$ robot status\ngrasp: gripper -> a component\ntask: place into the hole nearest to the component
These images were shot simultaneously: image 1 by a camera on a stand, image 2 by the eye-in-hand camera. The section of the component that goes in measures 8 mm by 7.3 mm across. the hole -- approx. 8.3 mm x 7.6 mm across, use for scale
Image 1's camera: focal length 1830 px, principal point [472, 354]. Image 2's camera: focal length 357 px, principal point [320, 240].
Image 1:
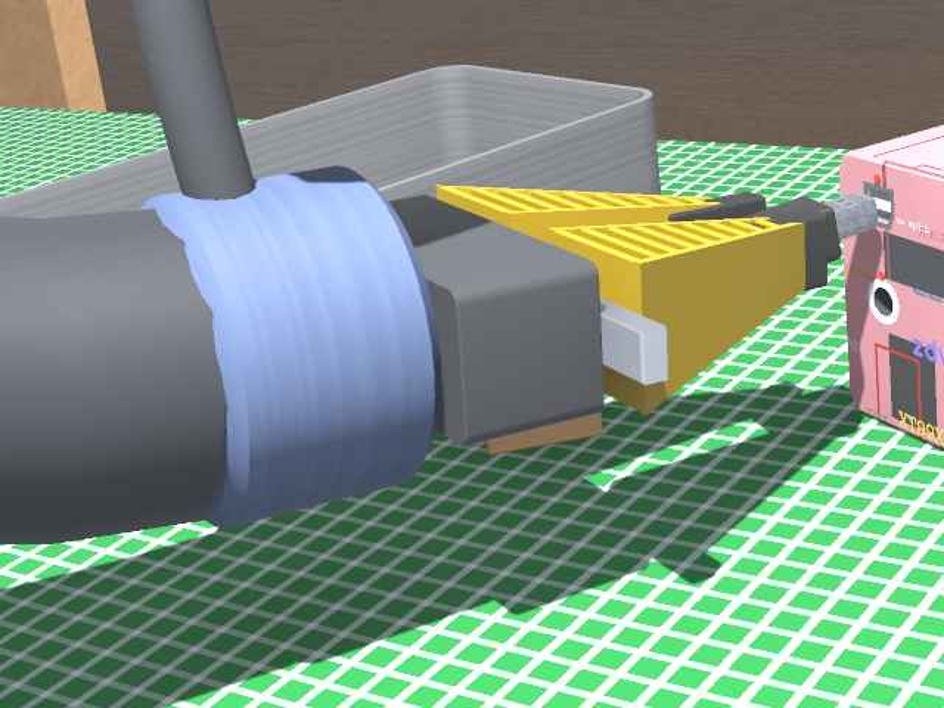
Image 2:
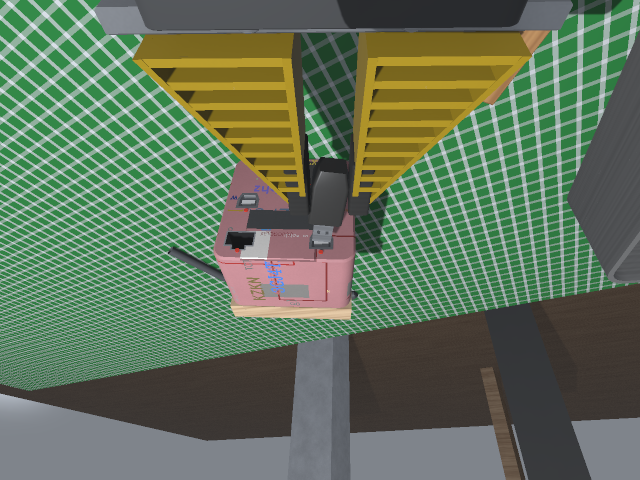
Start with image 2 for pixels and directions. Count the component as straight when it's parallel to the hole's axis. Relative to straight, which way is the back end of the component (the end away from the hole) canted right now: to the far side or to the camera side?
Far side

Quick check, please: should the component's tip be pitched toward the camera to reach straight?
No

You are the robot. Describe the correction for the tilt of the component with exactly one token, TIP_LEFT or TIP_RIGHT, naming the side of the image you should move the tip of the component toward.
TIP_RIGHT
